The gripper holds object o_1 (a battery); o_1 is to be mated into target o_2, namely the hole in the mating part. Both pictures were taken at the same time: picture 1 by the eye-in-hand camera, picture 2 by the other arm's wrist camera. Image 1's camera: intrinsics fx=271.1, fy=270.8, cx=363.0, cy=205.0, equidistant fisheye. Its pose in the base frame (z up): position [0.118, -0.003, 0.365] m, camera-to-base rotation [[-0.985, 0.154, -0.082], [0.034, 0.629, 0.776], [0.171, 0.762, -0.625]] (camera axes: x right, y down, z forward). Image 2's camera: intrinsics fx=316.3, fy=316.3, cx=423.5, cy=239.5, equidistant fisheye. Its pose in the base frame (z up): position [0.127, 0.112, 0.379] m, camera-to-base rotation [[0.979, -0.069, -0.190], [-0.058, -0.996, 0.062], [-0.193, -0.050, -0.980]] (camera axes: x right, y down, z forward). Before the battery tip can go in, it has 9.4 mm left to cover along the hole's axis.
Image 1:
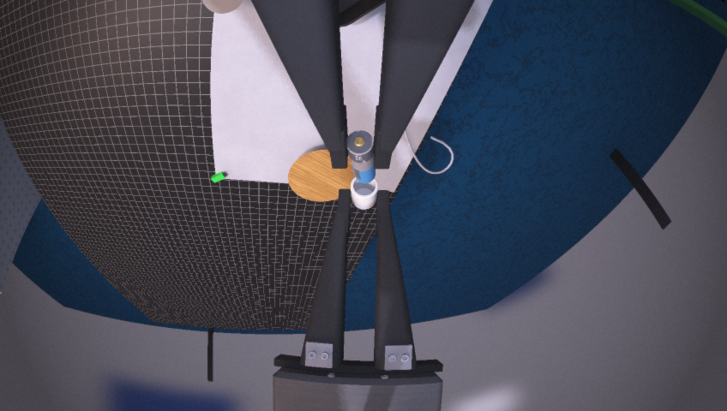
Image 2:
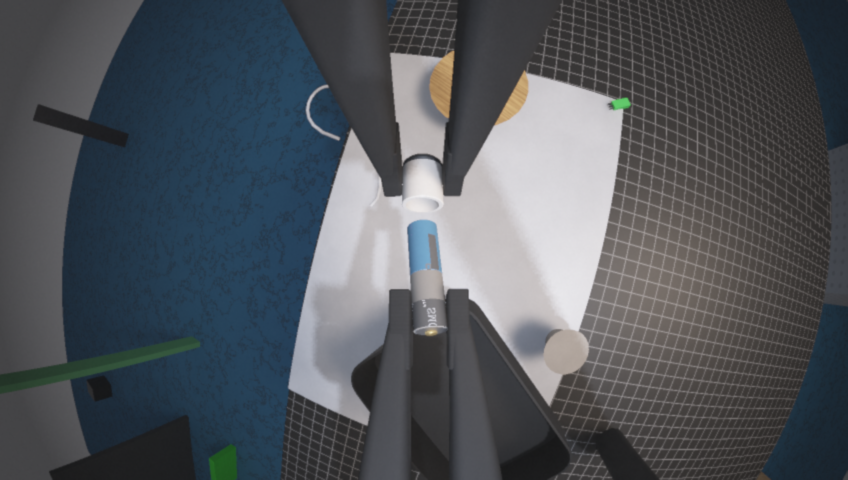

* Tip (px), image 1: (365, 173)
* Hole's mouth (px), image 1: (364, 185)
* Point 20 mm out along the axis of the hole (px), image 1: (364, 171)
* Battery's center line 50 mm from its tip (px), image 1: (359, 142)
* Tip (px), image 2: (421, 227)
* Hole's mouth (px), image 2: (422, 205)
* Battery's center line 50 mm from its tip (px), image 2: (431, 331)
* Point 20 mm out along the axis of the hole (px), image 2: (422, 245)
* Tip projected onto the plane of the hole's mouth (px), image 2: (421, 209)
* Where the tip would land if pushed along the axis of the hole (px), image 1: (365, 180)
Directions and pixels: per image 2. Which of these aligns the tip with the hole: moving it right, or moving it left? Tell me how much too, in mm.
Right, 0.3 mm
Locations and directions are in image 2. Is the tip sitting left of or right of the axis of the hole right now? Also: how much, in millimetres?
Left, 0.3 mm
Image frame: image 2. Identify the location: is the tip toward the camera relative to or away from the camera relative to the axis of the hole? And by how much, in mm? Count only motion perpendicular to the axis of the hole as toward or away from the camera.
Away, 4.2 mm
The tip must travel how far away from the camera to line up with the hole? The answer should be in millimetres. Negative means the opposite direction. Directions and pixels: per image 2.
-4.2
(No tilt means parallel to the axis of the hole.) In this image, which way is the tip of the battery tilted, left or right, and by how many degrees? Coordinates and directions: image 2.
Left, 4 degrees
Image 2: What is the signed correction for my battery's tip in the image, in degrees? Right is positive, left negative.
4°
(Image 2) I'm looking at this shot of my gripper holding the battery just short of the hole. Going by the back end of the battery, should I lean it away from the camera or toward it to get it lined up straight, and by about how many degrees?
Away from the camera, 12°
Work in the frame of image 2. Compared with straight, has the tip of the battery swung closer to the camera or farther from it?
farther
